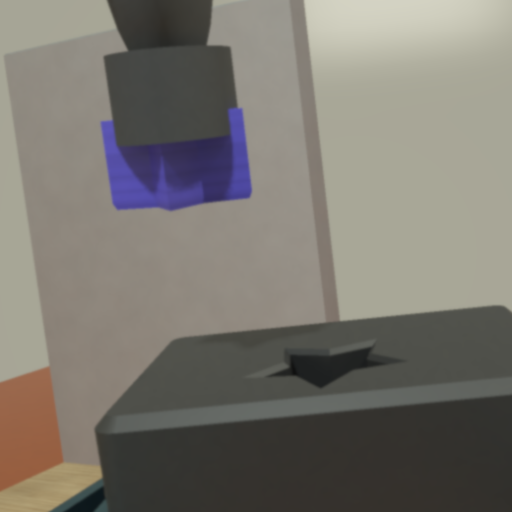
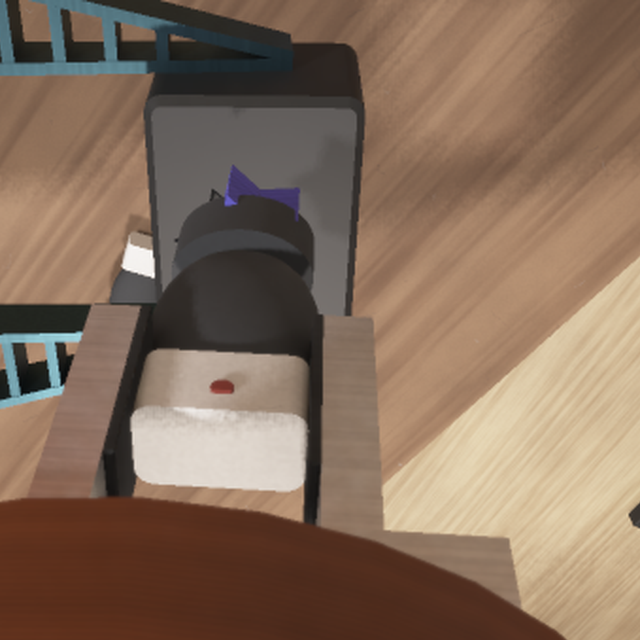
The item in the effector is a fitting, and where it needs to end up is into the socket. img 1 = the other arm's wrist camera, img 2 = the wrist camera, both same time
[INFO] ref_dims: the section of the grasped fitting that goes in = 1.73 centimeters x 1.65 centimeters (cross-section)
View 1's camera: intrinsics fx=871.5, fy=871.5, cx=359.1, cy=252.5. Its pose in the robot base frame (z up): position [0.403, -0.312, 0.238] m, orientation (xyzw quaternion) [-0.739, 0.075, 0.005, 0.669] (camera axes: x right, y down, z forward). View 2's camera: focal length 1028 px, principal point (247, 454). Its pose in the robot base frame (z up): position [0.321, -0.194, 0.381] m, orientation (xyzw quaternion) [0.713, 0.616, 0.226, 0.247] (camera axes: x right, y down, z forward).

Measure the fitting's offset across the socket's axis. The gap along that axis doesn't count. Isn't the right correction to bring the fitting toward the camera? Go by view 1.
Yes

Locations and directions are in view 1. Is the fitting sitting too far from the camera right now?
Yes

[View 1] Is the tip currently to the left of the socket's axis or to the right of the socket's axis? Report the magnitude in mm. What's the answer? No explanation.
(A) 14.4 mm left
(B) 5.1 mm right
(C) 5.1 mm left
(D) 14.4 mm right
A

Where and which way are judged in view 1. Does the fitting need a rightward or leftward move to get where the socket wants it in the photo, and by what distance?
Rightward, 14.4 mm

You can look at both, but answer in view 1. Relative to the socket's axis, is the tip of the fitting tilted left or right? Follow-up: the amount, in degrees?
left, 1 degree

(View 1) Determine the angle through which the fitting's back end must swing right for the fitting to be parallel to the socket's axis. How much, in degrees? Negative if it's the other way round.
-1

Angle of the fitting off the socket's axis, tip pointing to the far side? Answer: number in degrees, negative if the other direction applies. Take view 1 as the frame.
+2
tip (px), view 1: (188, 201)
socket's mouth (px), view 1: (326, 361)
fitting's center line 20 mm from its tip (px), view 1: (166, 37)
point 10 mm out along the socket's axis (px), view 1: (317, 282)
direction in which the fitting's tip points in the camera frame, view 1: [0.09, 0.98, 0.19]
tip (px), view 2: (250, 216)
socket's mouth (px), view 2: (231, 241)
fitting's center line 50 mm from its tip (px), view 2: (223, 416)
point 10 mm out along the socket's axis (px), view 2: (229, 268)
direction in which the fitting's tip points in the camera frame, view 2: [0.06, -0.64, 0.76]
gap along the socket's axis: 21.3 mm
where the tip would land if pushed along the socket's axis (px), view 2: (254, 160)
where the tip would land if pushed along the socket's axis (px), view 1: (211, 364)

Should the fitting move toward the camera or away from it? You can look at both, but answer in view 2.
away

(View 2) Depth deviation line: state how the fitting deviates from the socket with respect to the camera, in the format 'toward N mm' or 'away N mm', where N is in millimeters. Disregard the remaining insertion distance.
toward 15.5 mm
